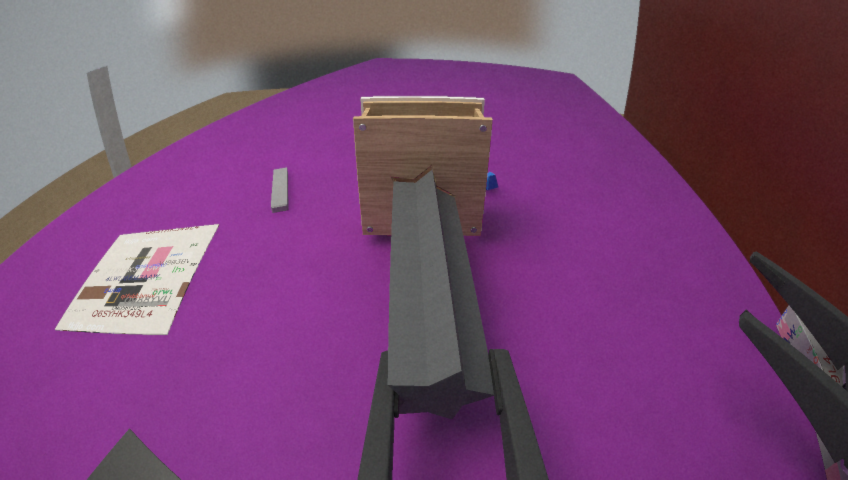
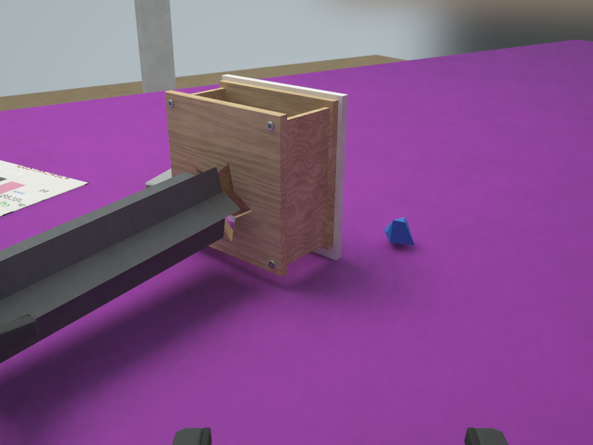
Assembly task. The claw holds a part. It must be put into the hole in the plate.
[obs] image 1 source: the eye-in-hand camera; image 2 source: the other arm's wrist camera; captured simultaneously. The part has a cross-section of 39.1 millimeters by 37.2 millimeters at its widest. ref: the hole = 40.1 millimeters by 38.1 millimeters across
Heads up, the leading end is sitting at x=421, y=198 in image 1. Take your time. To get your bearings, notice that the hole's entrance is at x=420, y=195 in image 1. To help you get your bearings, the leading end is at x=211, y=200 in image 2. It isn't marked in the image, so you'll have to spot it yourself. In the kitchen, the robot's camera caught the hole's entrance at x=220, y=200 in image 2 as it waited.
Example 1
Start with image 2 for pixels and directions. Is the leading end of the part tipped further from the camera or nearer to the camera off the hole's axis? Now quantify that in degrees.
further, 1°

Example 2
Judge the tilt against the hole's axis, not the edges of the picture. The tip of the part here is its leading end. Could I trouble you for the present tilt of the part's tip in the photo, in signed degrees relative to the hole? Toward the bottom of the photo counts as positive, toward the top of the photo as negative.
-4°

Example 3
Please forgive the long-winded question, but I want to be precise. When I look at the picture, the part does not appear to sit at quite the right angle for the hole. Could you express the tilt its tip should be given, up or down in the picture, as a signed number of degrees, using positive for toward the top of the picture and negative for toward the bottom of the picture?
-4°

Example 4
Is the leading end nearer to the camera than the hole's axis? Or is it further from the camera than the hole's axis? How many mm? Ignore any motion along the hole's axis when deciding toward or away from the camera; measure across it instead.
nearer, 1.8 mm

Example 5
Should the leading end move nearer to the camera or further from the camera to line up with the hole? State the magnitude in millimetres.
further, 1.8 mm
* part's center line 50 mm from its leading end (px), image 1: x=425, y=250
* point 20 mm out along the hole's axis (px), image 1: x=420, y=211
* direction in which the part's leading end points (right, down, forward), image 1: [-0.04, -0.60, 0.80]
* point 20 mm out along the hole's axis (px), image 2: x=191, y=211
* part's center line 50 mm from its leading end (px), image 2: x=133, y=238
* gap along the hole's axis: 7.3 mm
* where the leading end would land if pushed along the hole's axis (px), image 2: x=221, y=196
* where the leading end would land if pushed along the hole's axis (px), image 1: x=421, y=192
